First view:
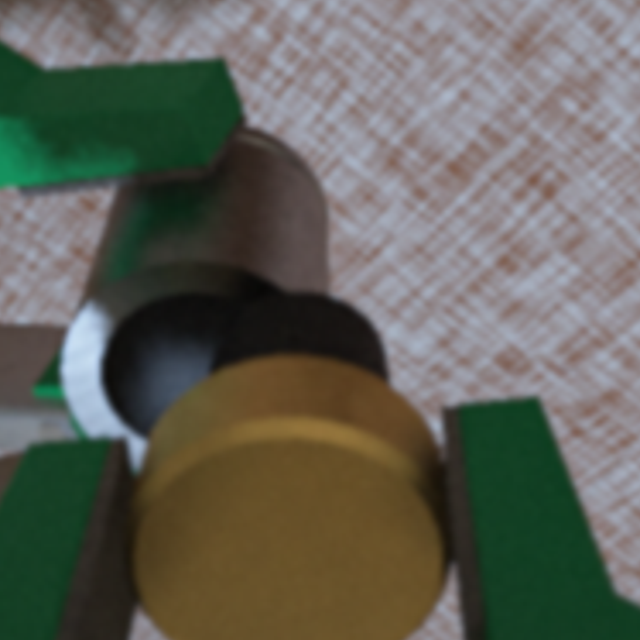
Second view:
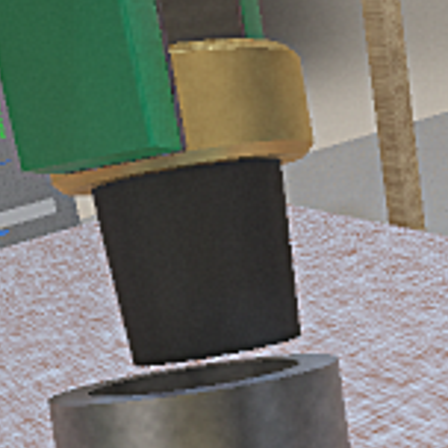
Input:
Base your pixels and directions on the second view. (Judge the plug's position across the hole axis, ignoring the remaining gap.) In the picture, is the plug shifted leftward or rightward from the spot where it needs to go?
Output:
It's shifted rightward.
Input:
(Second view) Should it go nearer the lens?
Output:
Yes
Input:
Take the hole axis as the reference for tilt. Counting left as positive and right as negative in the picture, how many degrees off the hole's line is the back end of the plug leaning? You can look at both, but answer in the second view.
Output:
2°
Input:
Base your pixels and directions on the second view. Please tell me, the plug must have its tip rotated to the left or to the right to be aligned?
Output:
To the left.
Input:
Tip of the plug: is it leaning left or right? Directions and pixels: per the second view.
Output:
Right.
